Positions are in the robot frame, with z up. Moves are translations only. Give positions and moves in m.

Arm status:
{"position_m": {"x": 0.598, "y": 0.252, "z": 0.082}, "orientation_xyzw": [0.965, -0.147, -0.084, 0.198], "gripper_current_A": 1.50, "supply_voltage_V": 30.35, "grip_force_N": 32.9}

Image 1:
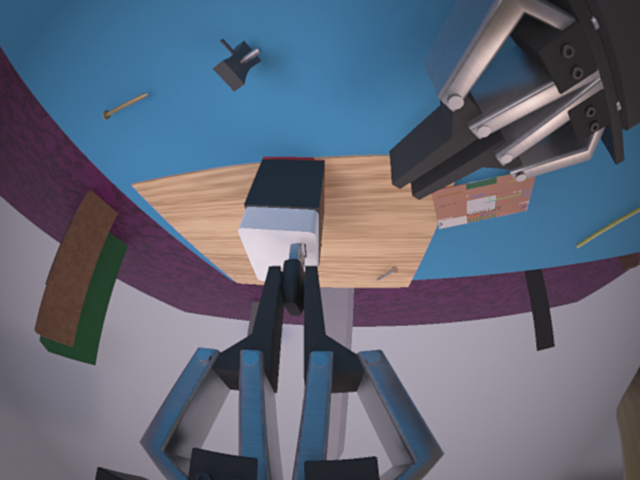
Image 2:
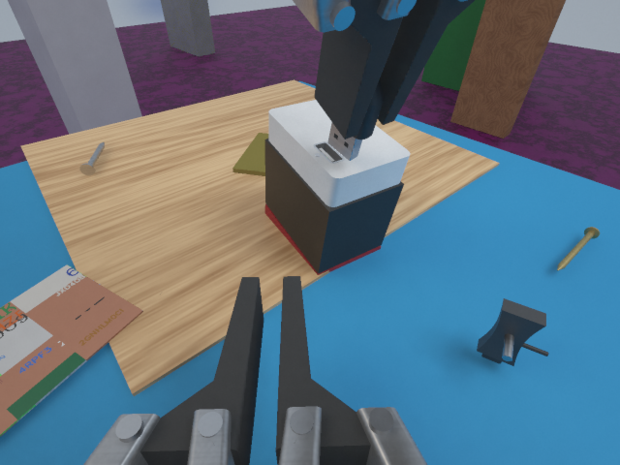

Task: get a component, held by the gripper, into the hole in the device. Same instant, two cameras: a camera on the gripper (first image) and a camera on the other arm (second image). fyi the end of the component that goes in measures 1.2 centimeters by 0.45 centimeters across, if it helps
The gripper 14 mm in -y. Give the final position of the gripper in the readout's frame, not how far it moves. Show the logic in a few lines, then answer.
Now at {"x": 0.598, "y": 0.252, "z": 0.082}
Move by {"x": 0.000, "y": -0.014, "z": 0.000}
x: 0.598 + 0.000 = 0.598
y: 0.252 - 0.014 = 0.238
z: 0.082 + 0.000 = 0.082
So: {"x": 0.598, "y": 0.238, "z": 0.082}
